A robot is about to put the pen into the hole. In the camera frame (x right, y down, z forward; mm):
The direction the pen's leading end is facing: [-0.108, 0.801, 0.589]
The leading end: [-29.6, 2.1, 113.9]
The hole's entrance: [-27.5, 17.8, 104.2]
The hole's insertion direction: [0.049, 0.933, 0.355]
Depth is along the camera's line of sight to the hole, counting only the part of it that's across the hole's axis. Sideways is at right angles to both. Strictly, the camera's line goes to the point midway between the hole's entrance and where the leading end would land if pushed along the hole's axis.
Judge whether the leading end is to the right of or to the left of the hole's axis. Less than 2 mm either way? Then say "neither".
right

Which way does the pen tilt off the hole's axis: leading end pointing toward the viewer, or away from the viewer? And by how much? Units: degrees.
away, 17°

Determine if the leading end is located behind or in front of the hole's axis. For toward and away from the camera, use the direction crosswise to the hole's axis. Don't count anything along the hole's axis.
behind

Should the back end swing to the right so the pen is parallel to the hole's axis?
no
